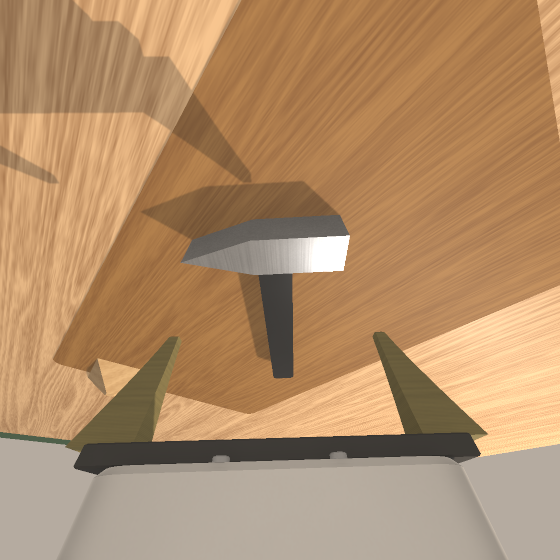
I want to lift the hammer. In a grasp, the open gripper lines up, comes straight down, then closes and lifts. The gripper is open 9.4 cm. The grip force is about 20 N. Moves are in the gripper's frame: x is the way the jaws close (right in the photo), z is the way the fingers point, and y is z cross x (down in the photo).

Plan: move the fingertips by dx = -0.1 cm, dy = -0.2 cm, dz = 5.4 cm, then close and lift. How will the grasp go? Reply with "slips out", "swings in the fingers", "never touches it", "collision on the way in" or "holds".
holds

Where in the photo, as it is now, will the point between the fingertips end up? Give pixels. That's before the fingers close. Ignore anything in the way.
[275, 264]
